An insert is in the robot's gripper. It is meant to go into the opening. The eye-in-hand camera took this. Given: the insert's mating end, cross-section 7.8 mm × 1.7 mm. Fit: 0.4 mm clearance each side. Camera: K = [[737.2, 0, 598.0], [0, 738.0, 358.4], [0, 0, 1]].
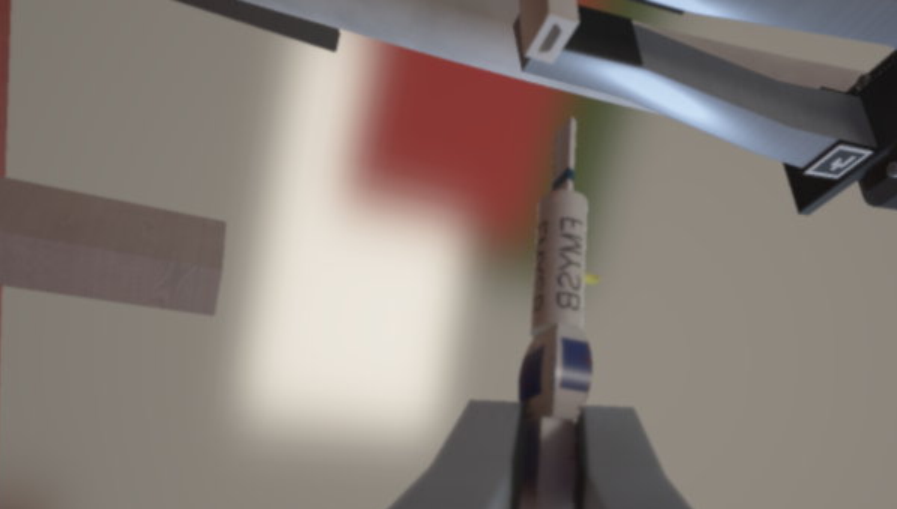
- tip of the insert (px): (566, 126)
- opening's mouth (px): (550, 39)
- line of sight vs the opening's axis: 46°
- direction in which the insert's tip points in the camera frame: [0.03, -0.96, 0.29]
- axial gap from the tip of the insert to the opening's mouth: 0.0169 m
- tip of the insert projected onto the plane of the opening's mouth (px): (559, 60)
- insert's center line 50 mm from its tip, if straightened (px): (591, 355)
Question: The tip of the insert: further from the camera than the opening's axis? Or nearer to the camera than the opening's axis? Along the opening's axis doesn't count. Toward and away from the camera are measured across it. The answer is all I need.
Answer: further
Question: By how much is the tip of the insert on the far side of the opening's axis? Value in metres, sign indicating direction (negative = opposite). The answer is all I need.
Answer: 0.0061
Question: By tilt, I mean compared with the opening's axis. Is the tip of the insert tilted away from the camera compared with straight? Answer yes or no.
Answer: no
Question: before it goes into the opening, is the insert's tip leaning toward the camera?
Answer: yes
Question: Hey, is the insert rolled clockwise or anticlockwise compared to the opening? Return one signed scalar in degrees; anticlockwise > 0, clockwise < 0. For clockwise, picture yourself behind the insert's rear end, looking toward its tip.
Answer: 0
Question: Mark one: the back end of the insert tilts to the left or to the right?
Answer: left
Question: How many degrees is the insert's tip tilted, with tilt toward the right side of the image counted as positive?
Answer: 8°
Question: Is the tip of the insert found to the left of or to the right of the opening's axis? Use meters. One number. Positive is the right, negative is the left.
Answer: 0.0013
